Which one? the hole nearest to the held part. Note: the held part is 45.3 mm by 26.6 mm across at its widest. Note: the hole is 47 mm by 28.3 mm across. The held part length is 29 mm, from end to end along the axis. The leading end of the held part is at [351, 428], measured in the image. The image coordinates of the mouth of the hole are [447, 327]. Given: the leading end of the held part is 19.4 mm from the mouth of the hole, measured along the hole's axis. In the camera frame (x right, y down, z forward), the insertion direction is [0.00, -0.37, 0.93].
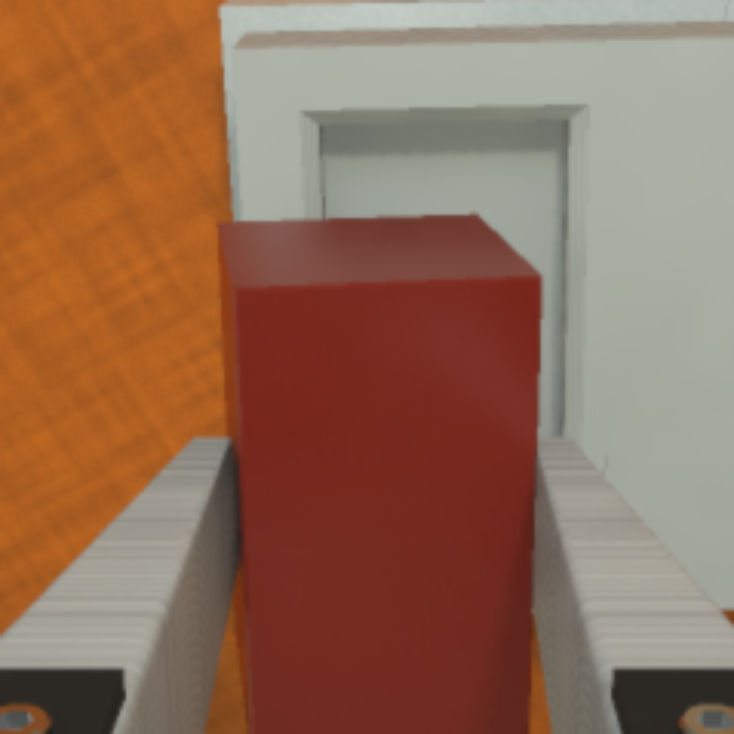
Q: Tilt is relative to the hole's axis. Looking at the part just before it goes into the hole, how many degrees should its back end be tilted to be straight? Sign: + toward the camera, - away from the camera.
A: -2°
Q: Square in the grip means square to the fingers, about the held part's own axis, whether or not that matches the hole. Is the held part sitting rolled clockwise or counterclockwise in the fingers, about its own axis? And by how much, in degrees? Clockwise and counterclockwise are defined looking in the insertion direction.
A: 0°
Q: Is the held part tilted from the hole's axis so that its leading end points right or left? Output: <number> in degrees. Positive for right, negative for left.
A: -9
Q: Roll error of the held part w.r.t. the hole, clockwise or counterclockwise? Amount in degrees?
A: clockwise, 1°
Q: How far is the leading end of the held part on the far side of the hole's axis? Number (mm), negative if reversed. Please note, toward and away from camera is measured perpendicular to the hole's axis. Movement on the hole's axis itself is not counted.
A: +5.5
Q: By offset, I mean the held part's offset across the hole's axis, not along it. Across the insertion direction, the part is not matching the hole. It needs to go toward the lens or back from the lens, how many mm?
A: Toward the lens, 5.5 mm.
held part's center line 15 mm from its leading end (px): [370, 476]
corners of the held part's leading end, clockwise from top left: [216, 221], [476, 213], [471, 611], [234, 628]
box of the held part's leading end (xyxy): [216, 213, 476, 628]
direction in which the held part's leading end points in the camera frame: [-0.16, -0.34, 0.93]
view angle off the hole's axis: 17°
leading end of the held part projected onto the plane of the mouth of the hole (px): [356, 371]
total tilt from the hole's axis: 9°
